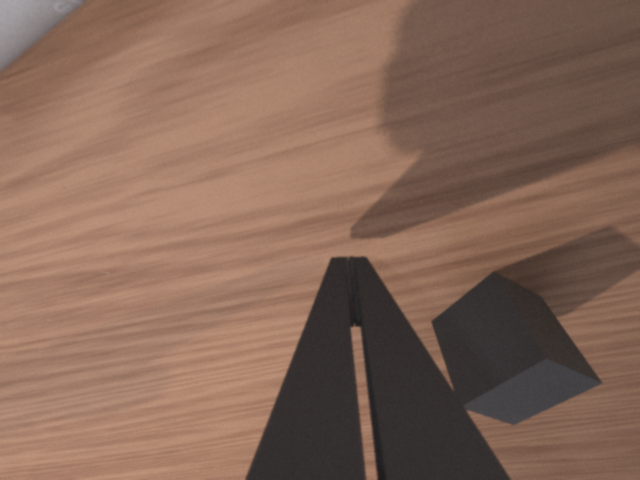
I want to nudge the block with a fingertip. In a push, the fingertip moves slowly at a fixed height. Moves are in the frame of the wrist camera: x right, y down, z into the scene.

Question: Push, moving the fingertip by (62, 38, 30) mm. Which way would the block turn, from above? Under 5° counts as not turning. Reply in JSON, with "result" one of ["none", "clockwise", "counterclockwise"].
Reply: {"result": "counterclockwise"}

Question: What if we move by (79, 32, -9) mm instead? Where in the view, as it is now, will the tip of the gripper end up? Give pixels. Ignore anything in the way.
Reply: (559, 347)
